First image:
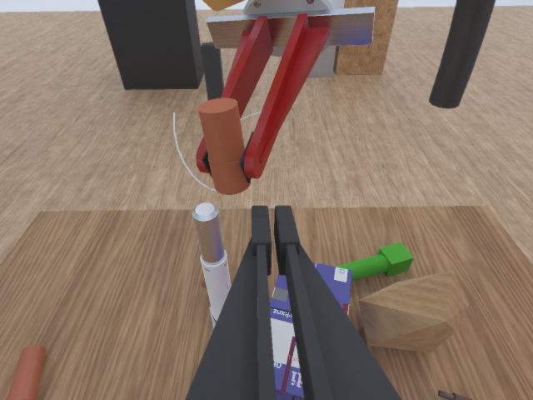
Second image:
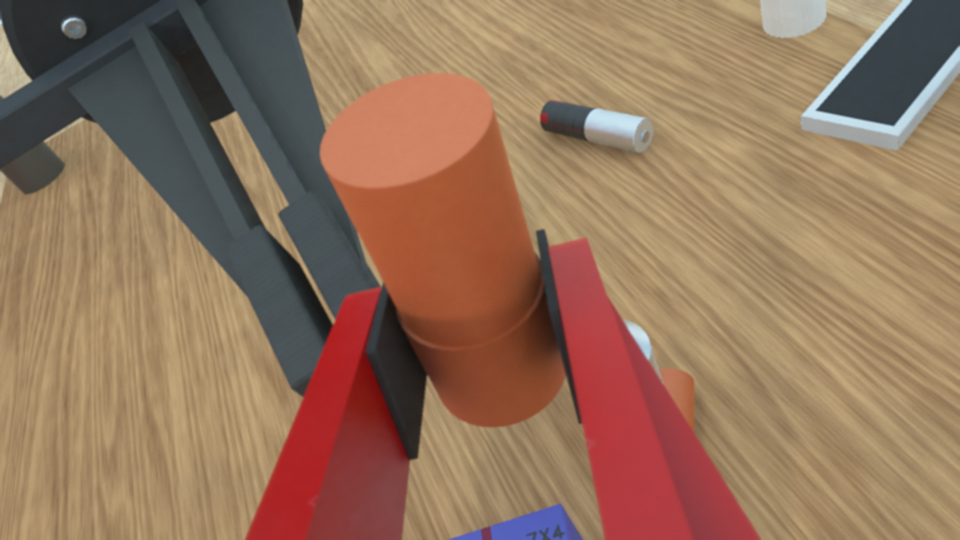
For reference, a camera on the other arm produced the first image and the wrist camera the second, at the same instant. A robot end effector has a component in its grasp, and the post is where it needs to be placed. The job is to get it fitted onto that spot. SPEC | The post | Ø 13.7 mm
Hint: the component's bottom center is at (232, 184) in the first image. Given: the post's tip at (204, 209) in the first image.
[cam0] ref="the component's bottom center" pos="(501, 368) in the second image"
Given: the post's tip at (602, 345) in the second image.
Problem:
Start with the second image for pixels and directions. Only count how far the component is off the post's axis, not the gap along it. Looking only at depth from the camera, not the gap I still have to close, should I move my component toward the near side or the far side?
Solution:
Toward the far side.
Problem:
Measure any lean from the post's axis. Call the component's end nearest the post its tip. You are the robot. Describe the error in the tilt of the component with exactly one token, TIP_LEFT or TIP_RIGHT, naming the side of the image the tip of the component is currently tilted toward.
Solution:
TIP_LEFT
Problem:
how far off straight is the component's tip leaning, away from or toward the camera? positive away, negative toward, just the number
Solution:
+3.8°
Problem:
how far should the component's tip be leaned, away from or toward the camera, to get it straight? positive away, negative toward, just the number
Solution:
-3.8°
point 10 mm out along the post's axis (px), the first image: (202, 194)
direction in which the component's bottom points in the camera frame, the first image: [0.10, 0.80, 0.60]
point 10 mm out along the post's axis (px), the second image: (585, 303)
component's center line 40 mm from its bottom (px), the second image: (407, 132)
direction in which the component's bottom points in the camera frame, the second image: [0.24, 0.66, 0.71]
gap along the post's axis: 0.0124 m
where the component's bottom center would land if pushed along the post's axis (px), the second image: (529, 418)
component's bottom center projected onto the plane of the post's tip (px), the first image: (234, 203)
